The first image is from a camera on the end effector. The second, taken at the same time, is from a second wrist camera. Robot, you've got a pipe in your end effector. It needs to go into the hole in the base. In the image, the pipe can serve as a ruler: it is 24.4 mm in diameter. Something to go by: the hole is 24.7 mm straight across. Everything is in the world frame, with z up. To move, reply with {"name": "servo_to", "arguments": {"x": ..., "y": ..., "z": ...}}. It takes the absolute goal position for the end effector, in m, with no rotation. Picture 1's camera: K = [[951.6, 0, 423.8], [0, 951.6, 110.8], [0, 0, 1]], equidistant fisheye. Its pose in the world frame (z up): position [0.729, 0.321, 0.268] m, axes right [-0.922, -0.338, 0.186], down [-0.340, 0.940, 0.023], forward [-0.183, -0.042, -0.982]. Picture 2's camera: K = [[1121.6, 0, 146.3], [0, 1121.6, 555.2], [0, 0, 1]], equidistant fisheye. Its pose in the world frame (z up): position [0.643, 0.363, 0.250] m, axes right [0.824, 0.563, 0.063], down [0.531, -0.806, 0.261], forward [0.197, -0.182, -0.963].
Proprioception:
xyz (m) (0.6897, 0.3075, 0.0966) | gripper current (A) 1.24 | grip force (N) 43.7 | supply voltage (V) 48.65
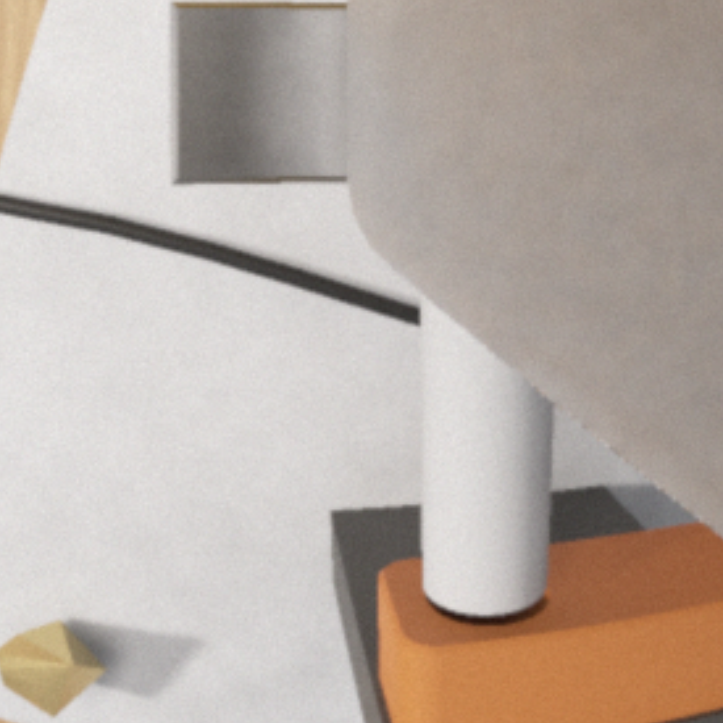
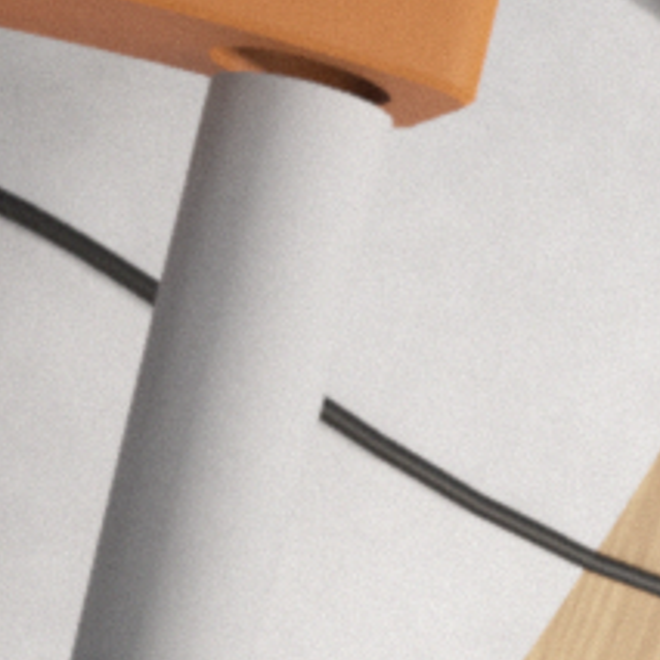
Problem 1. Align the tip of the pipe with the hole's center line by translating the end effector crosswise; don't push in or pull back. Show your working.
Now at (0.6897, 0.3075, 0.0966)
Move by (-0.0008, -0.0003, -0.0006)
x: 0.6897 - 0.0008 = 0.6889
y: 0.3075 - 0.0003 = 0.3072
z: 0.0966 - 0.0006 = 0.0960
=> {"name": "servo_to", "arguments": {"x": 0.6889, "y": 0.3072, "z": 0.0960}}
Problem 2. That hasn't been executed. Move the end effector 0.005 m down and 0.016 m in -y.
{"name": "servo_to", "arguments": {"x": 0.6897, "y": 0.2915, "z": 0.0916}}
